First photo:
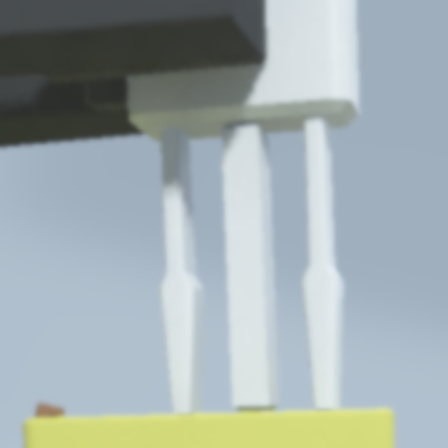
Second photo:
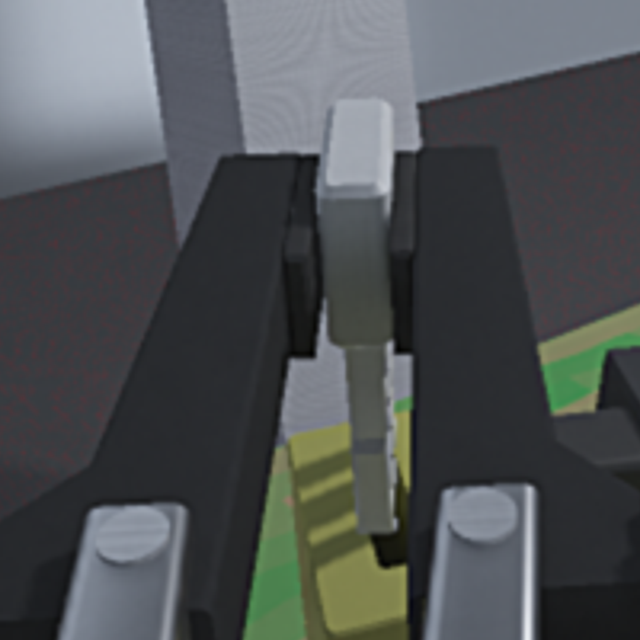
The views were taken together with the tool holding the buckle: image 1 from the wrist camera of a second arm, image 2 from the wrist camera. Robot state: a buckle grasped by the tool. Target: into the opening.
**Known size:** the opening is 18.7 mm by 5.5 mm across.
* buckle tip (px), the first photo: (256, 411)
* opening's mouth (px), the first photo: (216, 414)
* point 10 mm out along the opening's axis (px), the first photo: (212, 309)
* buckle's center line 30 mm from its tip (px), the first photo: (243, 93)
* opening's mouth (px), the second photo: (386, 506)
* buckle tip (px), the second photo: (377, 483)
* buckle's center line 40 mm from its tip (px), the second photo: (358, 189)
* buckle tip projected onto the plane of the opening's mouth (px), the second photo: (377, 485)
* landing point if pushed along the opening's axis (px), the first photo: (256, 413)
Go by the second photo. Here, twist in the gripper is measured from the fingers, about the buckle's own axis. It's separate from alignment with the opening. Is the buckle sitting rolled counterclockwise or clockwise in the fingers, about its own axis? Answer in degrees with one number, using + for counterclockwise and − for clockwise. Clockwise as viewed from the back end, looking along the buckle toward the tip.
+1
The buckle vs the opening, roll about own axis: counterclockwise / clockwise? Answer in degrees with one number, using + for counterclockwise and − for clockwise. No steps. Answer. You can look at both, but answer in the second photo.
-12
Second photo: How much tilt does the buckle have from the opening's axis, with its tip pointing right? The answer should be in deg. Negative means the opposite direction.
0
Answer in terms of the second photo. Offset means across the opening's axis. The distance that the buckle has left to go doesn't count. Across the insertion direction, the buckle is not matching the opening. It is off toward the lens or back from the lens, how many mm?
Back from the lens, 4 mm.
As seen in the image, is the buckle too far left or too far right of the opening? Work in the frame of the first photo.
Too far right
